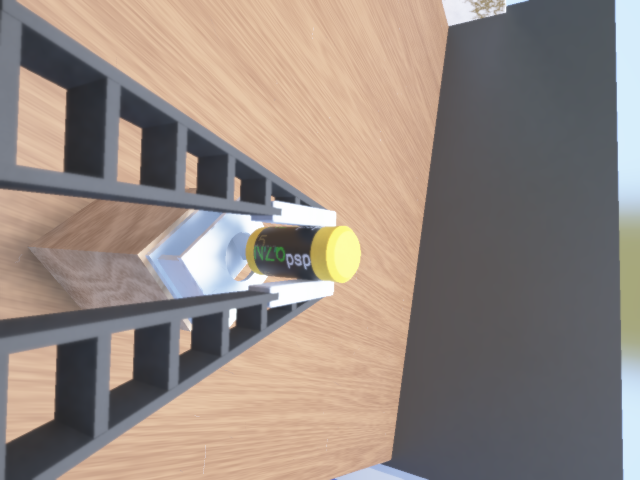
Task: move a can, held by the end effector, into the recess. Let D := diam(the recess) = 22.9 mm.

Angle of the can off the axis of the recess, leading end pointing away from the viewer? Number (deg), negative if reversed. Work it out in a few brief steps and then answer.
If it were straight, the can would be seen about 51° from end-on
It's seen about 44° from end-on
Its back end leans 51 - 44 = 7° toward the viewer, so its leading end points away from the viewer
=> 7

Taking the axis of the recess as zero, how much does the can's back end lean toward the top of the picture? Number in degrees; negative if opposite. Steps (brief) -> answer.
Leading end at (260, 251)
30 mm back along its center line: (313, 253)
If it were straight, that would be at (319, 254)
The difference has a component of 0.6 px toward the top of the picture
At about 2.49 px/mm, that's 0.6 / 2.49 = 0.2 mm
Its back end leans asin(0.2 / 30) = 0° that way
=> 0

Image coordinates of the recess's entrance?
(243, 256)

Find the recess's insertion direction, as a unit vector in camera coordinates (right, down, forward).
[-0.86, -0.03, 0.50]

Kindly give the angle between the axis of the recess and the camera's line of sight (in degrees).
49

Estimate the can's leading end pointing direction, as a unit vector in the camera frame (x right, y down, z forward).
[-0.79, -0.01, 0.61]

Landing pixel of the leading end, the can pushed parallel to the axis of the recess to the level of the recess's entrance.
(242, 250)
